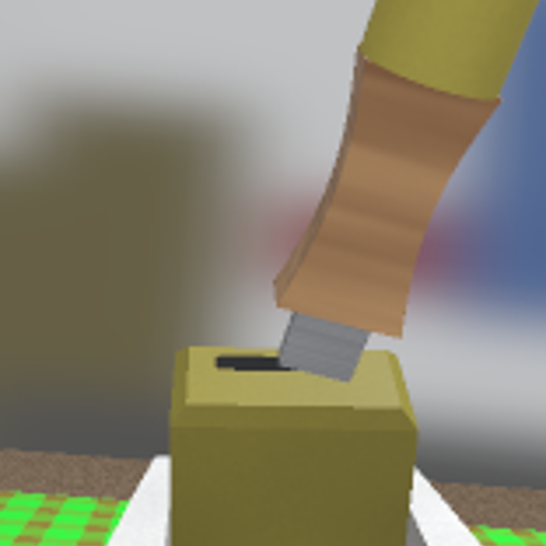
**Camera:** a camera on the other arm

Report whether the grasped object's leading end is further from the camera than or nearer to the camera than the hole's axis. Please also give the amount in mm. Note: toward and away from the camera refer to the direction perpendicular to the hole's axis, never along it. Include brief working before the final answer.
Tip at (313, 369), hole at (257, 363)
Gap along the axis ≈ 2.5 mm
Pushed straight in, it lands at (311, 388)
Its miss has a component of 22.0 px nearer to the camera
Scale that way ≈ 4.54 px/mm
Offset = 22.0 / 4.54 = 4.8 mm
Final answer: 4.8 mm nearer

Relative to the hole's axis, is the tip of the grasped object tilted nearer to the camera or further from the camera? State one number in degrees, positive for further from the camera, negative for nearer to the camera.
-1

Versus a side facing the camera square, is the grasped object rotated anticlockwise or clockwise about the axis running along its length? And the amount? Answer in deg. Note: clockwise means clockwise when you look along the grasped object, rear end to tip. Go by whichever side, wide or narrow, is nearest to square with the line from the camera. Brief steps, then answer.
Across its tip, its midline runs from (278, 360) to (347, 378)
Square to the camera, that would run from (279, 356) to (347, 383)
So it's rolled about 16° anticlockwise
Final answer: 16° anticlockwise
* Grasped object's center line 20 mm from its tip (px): (373, 212)
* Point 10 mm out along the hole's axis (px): (259, 287)
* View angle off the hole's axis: 59°
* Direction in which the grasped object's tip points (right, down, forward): [-0.28, 0.86, 0.42]
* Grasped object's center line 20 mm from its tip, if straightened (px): (323, 205)
